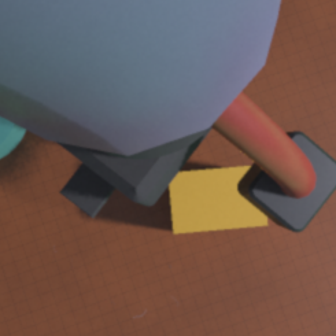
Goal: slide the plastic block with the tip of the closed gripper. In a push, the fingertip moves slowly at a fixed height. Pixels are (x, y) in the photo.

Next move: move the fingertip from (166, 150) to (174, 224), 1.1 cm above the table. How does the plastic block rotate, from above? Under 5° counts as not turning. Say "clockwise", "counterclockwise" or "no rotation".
counterclockwise
